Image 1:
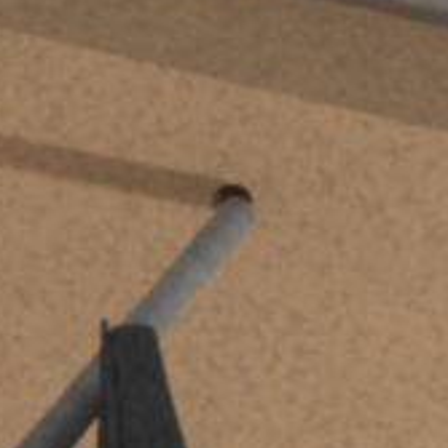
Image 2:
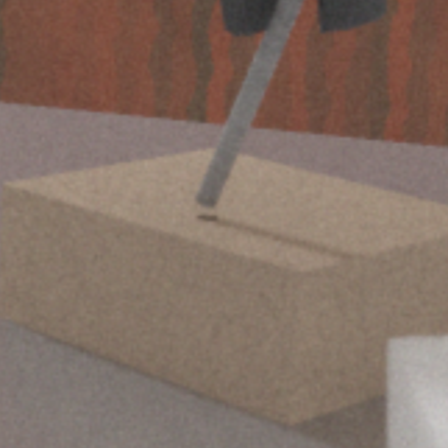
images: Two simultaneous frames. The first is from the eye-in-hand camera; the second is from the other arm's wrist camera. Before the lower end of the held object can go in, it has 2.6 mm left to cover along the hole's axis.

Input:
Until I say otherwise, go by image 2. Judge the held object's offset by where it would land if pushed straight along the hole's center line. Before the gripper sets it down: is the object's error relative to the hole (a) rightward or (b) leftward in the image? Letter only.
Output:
b
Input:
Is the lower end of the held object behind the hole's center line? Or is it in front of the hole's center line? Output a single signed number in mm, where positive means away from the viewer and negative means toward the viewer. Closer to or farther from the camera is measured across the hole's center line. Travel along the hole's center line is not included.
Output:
0.4
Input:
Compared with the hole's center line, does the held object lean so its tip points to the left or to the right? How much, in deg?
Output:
18 deg left
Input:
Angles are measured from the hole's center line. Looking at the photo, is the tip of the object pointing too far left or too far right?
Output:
It's pointing too far left.
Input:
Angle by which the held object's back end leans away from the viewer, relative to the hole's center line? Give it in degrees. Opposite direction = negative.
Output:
-9
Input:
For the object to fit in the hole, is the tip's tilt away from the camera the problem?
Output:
Yes
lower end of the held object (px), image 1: x=238, y=213
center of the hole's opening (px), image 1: x=231, y=200
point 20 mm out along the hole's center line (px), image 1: x=219, y=303
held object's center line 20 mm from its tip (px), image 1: x=157, y=311
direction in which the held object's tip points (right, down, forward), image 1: [0.49, -0.57, 0.66]
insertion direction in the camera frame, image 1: [0.16, -0.61, 0.77]
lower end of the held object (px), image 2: x=204, y=203
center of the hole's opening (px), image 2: x=208, y=217
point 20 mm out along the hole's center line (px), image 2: x=214, y=107
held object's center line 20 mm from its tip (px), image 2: x=246, y=104
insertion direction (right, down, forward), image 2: [-0.05, 0.98, 0.19]
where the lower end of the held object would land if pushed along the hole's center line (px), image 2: x=204, y=216
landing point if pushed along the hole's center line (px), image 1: x=239, y=201
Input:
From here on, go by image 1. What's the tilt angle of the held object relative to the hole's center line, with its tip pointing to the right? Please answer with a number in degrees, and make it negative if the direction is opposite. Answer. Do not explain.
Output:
20
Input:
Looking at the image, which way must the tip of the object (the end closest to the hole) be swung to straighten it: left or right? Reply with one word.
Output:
left
